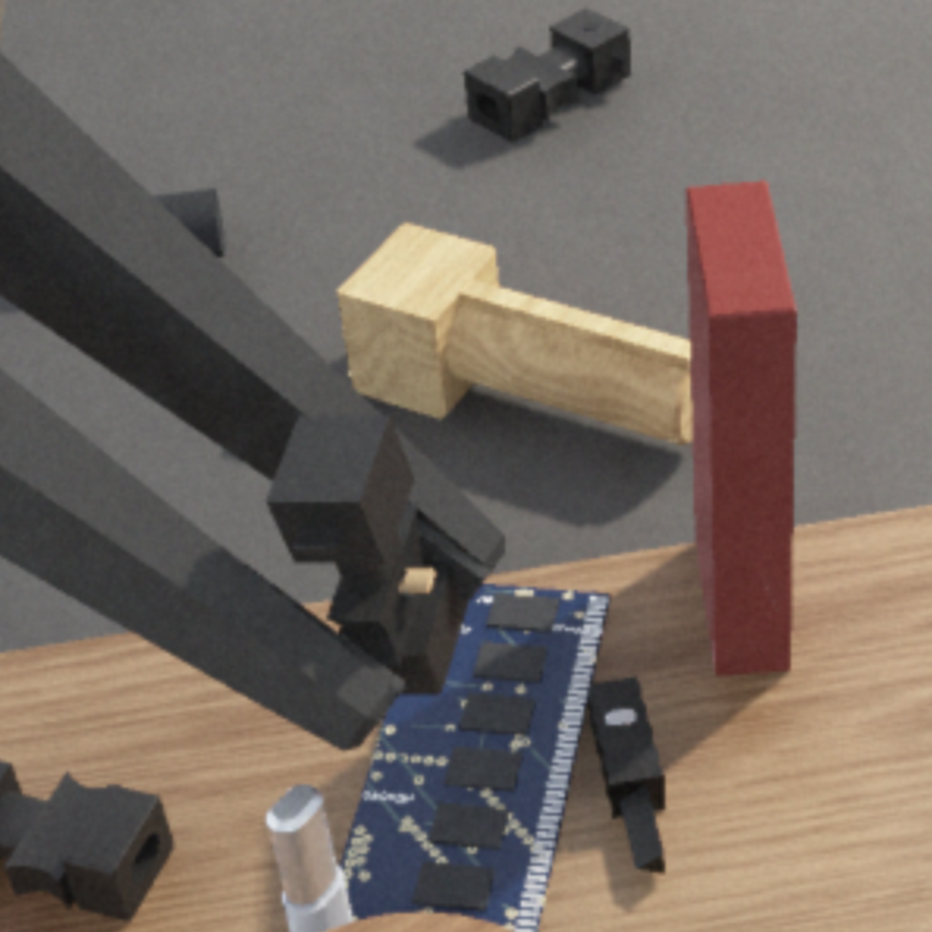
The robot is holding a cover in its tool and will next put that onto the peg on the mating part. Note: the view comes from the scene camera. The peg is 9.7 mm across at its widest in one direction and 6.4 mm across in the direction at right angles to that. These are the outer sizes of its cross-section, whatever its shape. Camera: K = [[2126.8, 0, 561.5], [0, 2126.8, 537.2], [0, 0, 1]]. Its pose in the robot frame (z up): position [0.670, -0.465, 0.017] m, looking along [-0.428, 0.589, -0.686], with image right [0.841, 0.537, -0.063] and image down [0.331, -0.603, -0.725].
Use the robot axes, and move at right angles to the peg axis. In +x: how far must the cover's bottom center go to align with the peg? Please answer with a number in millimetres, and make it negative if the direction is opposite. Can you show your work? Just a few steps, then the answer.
Move right ≈ -22.4 mm, along [0.71, 0.70, 0.00]
Move away from the camera ≈ -25.3 mm, along [-0.70, 0.71, 0.00]
x: -22.4 × 0.71 + -25.3 × -0.7 = 1.8 mm
Final answer: 1.8

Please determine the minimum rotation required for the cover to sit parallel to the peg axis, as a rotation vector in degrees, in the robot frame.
[-8, 5, 0]

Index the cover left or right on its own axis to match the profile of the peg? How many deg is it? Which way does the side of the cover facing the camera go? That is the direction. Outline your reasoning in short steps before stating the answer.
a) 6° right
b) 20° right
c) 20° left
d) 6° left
Across its bottom, its midline runs from (365, 647) to (455, 650)
Matched to the peg, that would run from (372, 634) to (449, 663)
So it's rolled about 20° right
Final answer: c

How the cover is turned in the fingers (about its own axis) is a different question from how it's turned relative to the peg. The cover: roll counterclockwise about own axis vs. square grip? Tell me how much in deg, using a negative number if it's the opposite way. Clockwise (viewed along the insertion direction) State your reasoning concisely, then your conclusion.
Across its bottom, its midline runs from (365, 647) to (455, 650)
Square in the fingers, that would run from (372, 634) to (449, 663)
So it's rolled about 20° counterclockwise
Final answer: 20

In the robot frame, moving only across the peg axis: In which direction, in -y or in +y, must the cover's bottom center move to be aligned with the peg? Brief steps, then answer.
Move right ≈ -22.4 mm, along [0.71, 0.70, 0.00]
Move away from the camera ≈ -25.3 mm, along [-0.70, 0.71, 0.00]
y: -22.4 × 0.7 + -25.3 × 0.71 = -33.6 mm
Final answer: -y

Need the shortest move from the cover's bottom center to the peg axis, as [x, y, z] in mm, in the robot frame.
[1.9, -33.7, 0.0]

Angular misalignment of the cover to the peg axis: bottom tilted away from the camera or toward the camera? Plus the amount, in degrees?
2° away

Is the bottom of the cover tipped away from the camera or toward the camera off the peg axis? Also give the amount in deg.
2° away

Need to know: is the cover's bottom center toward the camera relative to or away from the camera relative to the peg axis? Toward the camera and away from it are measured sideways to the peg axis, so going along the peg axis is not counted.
away

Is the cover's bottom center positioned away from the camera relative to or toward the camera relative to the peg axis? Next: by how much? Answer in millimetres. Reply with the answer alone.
25.3 mm away

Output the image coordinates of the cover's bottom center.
(410, 648)

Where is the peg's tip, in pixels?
(293, 803)

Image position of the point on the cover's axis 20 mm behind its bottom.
(375, 568)

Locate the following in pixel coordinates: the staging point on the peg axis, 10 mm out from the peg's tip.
(283, 760)

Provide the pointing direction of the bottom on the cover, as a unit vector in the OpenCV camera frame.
[0.22, 0.66, 0.72]

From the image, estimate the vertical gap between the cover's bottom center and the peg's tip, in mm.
2.0

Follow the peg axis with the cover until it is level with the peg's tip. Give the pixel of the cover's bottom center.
(411, 657)

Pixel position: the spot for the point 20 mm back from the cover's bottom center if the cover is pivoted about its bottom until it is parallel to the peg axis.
(395, 559)

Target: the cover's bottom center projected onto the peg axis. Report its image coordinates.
(291, 794)
